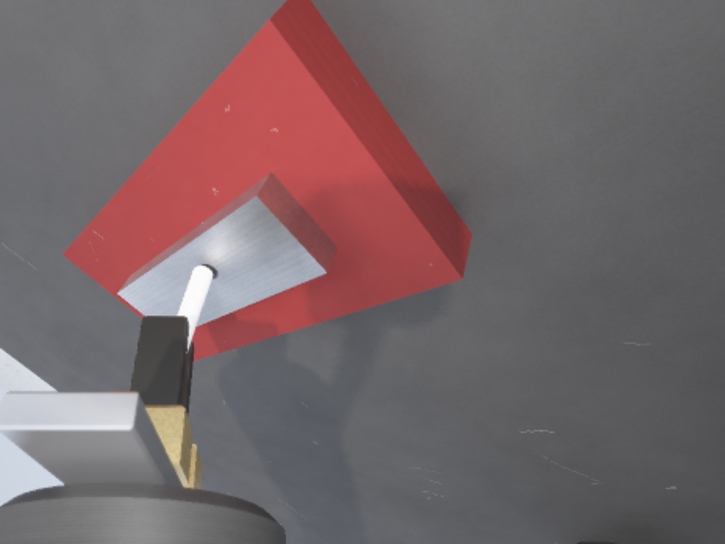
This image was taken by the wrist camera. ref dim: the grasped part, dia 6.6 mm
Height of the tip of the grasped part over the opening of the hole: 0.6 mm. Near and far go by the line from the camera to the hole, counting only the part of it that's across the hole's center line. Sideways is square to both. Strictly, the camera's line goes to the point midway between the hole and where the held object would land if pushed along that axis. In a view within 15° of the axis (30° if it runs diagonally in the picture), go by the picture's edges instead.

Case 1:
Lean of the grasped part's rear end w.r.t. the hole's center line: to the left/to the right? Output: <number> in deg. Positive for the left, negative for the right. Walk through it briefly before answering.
Leading end at (204, 269)
10 mm back along its center line: (195, 294)
If it were straight, that would be at (190, 291)
The difference has a component of 6.2 px to the right
At about 3.13 px/mm, that's 6.2 / 3.13 = 2.0 mm
Its rear end leans asin(2.0 / 10) = 12° that way, so its leading end points to the left
So: -12
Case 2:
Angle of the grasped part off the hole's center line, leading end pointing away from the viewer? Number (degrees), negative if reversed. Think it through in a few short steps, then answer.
If it were straight, the grasped part would be seen about 55° from end-on
It's seen about 58° from end-on
Its rear end leans 58 - 55 = 3° away from the viewer, so its leading end points toward the viewer
So: -3
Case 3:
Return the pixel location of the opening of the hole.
(209, 271)
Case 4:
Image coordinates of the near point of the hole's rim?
(212, 266)
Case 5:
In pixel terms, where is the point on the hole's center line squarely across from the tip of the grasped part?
(208, 272)
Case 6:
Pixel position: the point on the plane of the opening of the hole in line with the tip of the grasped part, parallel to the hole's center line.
(205, 268)
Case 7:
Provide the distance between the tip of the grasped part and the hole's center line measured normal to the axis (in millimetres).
1.7 mm
